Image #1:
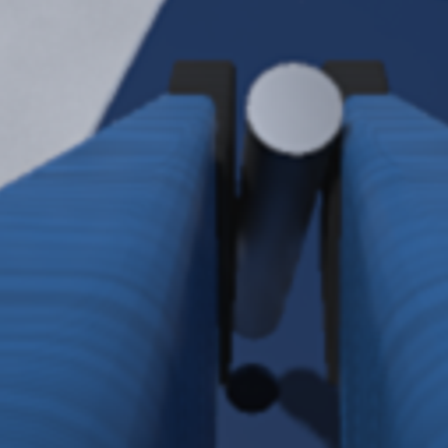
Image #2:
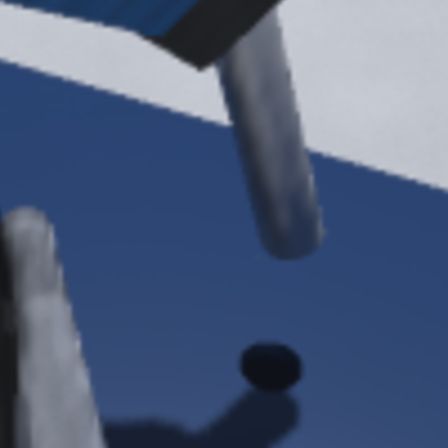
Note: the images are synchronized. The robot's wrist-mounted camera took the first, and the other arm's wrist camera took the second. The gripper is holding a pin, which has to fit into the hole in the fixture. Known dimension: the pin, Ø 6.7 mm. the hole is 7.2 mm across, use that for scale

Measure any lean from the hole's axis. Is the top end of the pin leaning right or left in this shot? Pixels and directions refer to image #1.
Right.

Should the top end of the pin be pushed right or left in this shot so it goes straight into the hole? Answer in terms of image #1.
Left.

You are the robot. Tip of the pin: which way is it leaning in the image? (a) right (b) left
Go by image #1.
b

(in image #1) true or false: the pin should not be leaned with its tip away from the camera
true

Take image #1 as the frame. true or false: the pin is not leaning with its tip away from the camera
false

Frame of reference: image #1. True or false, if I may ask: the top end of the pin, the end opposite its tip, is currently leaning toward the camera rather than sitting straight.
True
